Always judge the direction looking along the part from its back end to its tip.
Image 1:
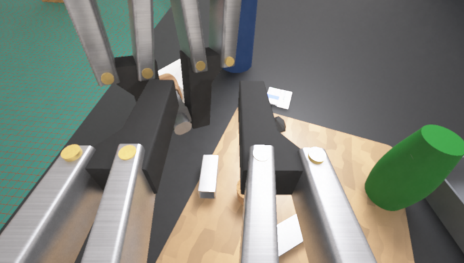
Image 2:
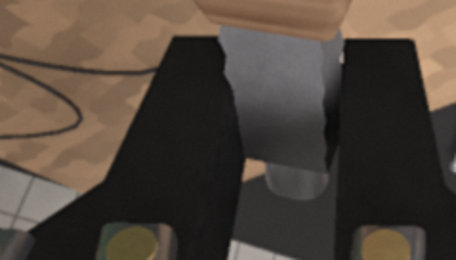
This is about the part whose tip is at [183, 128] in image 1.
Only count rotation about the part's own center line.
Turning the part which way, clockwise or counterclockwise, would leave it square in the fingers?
counterclockwise

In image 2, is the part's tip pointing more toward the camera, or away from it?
away
